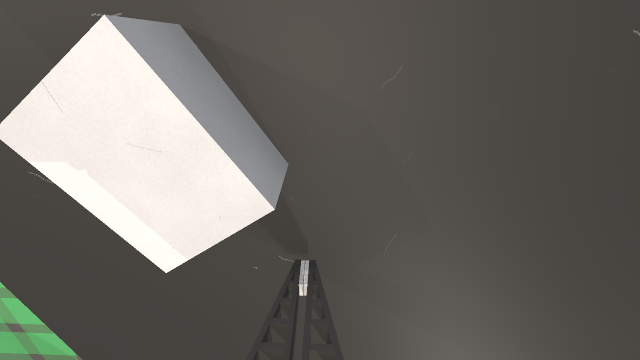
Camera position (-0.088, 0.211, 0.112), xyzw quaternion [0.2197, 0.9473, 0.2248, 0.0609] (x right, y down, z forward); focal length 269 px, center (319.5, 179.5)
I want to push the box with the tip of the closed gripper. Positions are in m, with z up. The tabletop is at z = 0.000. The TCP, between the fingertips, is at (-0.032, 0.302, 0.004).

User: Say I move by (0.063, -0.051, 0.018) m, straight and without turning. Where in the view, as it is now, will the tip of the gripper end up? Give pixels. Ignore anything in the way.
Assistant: (127, 262)

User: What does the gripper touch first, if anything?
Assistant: Nothing
